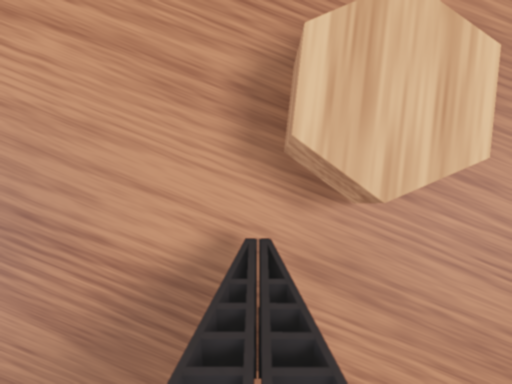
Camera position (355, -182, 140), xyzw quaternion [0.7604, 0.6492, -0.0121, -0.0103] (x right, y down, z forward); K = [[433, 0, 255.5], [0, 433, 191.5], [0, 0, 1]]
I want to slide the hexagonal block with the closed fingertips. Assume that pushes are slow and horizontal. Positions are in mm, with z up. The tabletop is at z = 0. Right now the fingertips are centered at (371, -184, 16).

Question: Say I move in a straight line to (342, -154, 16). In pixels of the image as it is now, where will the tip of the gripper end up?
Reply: (346, 145)

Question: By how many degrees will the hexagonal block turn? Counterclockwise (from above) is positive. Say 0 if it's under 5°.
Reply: 0

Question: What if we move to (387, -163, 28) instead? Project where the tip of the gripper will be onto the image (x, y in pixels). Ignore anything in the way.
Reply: (349, 320)
